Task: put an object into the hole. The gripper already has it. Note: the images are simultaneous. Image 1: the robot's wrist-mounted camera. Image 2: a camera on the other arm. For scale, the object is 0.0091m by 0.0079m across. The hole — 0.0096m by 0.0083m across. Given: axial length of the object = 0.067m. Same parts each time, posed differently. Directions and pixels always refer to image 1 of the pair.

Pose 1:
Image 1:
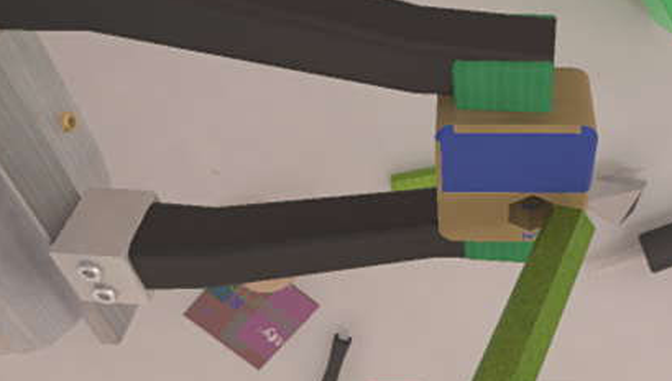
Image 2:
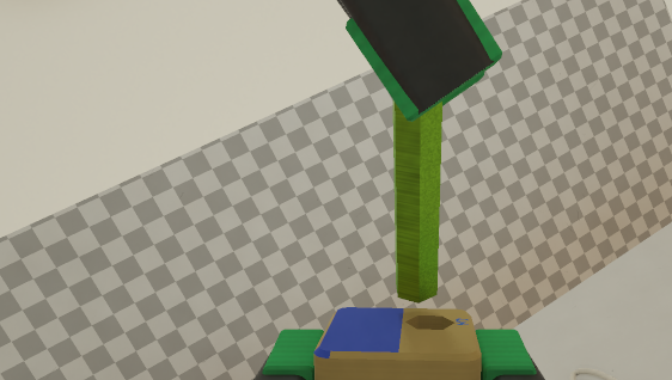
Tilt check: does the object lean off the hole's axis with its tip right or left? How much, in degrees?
21° right
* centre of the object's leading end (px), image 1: [571, 221]
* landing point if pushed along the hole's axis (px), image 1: [569, 203]
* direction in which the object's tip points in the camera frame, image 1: [0.37, -0.70, 0.61]

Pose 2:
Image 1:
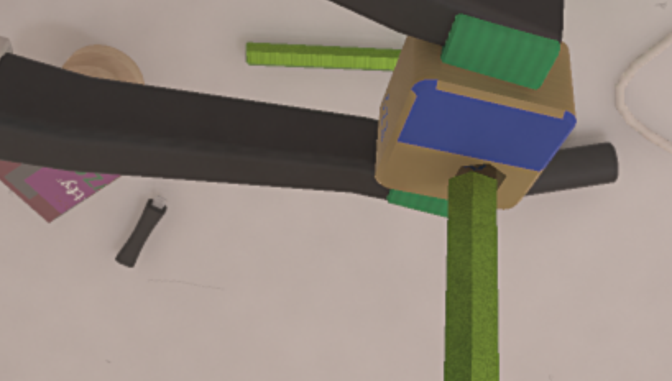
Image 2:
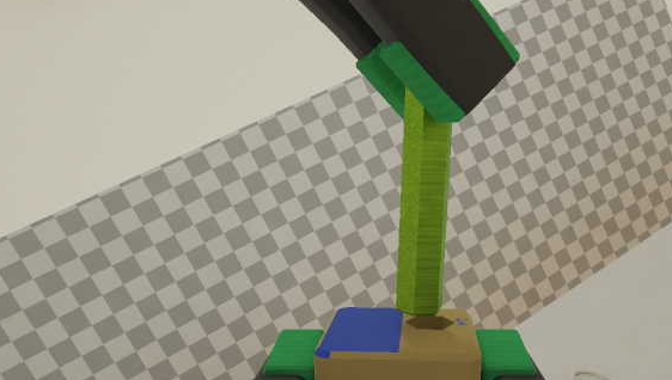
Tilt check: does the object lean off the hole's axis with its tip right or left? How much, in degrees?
1° right
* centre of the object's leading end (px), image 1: [472, 184]
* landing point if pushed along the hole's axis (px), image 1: [472, 169]
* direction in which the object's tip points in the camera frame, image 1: [0.01, -0.88, 0.48]

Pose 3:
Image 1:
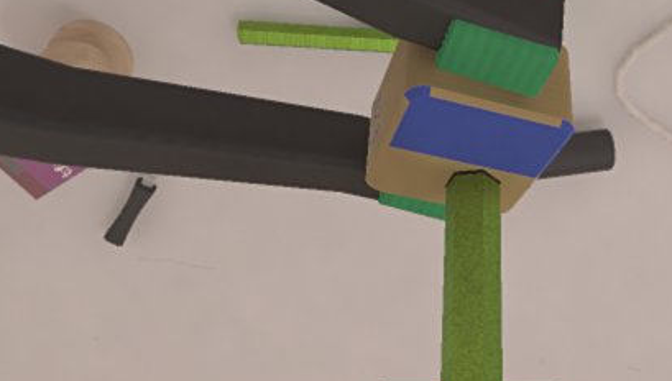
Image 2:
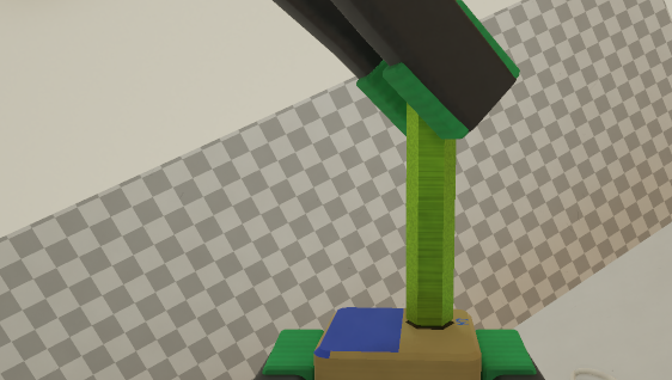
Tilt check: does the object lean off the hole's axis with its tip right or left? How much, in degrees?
0°
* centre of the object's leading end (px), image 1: [473, 184]
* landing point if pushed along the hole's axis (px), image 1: [473, 184]
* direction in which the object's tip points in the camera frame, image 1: [0.01, -0.87, 0.49]
